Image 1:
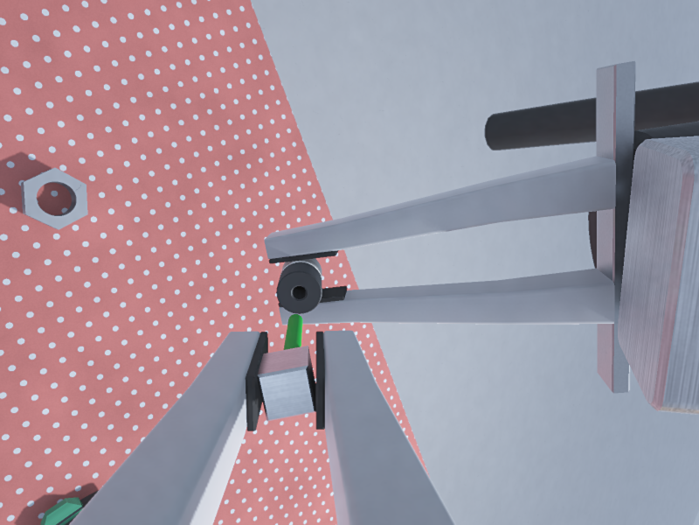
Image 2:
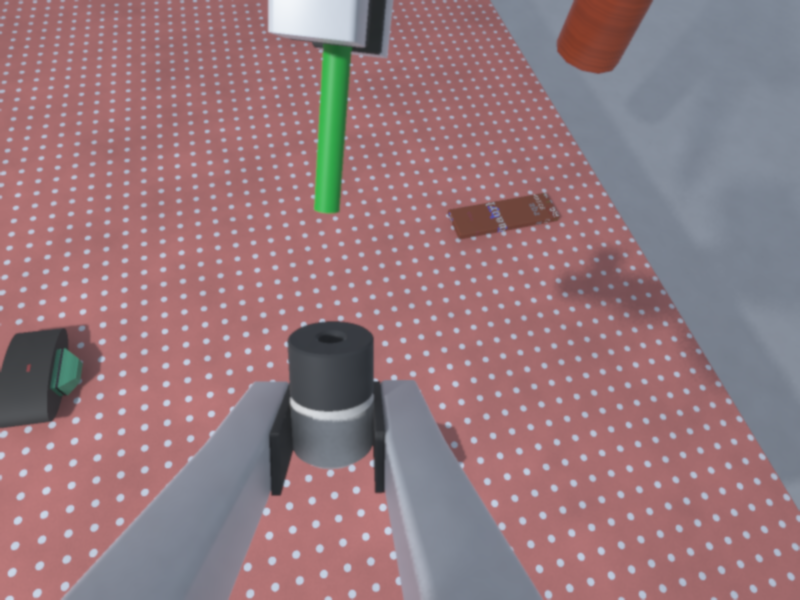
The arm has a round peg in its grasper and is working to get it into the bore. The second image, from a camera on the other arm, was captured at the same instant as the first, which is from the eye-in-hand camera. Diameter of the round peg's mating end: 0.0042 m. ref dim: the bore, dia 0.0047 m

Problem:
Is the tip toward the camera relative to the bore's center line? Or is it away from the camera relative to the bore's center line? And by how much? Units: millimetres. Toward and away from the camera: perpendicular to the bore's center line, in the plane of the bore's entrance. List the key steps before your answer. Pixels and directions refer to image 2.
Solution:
Image 2: tip at (326, 210), bore at (331, 336)
Image 1: tip at (295, 320), bore at (299, 293)
Let g be the gap along the axis, d the offset away from image 2's camera, and s the offset to the right in image 2
s ≈ -0.2 mm
In image 2 it looks 20.8 mm out along the axis: 0.91 g + 0.41 d = 20.8
In image 1 it looks 0.0 mm across the axis (right is positive): -0.93 d - 0.37 s = 0.0
Solving: g = 22.8 mm, d = 0.1 mm
So: 0.1 mm away
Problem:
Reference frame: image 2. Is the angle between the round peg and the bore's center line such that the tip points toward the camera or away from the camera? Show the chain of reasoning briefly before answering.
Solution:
If it were straight, the round peg would be seen about 79° from end-on
It's seen about 77° from end-on
Its rear end leans 79 - 77 = 2° toward the camera, so its tip points away from the camera
So: Away
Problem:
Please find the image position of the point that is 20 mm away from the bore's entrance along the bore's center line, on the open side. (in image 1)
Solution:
(296, 316)
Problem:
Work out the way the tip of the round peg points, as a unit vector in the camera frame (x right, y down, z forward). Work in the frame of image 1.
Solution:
[-0.08, -0.19, 0.98]
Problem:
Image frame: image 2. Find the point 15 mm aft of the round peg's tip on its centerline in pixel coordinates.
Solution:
(333, 114)
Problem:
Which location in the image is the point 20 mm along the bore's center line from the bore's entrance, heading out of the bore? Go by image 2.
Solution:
(328, 226)
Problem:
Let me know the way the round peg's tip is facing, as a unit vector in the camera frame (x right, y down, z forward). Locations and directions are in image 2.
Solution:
[-0.12, 0.92, 0.37]
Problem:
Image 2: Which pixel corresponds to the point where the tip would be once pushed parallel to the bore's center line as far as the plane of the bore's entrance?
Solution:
(329, 336)
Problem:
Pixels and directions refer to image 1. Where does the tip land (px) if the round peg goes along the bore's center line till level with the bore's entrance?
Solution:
(299, 293)
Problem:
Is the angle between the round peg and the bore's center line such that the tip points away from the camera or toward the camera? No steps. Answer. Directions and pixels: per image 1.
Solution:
Away
